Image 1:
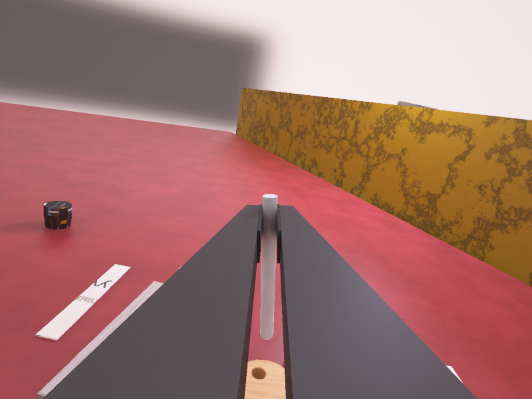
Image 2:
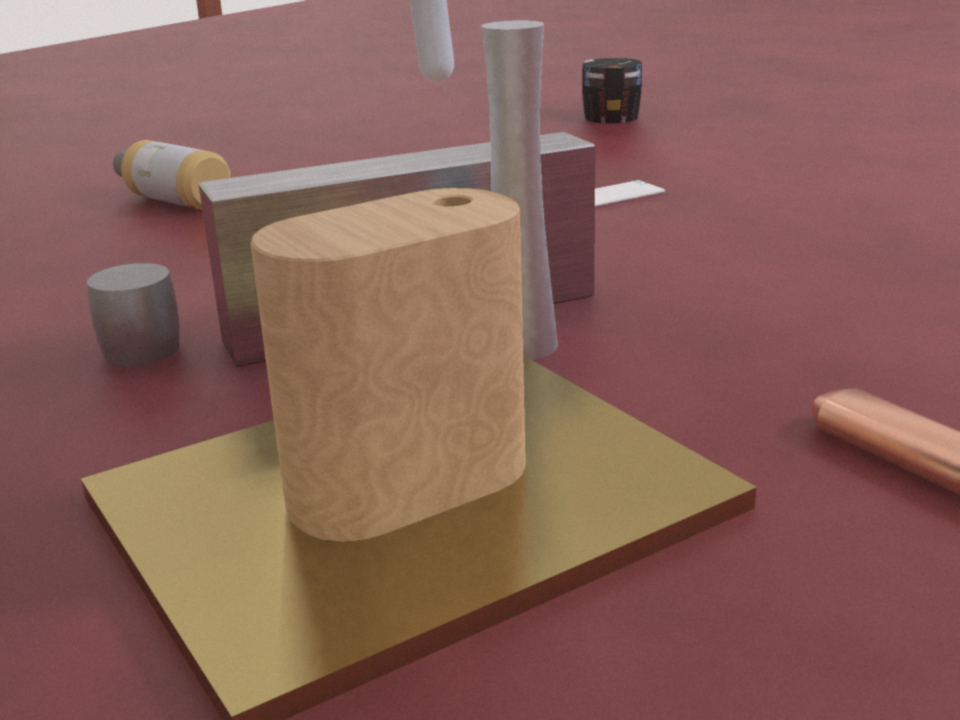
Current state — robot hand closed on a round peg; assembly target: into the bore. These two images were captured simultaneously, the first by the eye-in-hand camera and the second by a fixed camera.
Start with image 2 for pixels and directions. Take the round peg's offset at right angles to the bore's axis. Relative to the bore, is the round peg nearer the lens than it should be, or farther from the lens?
Nearer
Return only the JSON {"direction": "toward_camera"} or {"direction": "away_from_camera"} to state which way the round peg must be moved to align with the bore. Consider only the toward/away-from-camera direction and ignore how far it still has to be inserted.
{"direction": "away_from_camera"}
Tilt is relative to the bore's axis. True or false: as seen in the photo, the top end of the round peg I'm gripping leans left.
True
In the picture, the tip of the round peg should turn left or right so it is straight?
left
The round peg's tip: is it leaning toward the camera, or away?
toward
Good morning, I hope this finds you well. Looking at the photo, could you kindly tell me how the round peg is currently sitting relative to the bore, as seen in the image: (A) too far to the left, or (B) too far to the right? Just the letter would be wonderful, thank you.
A
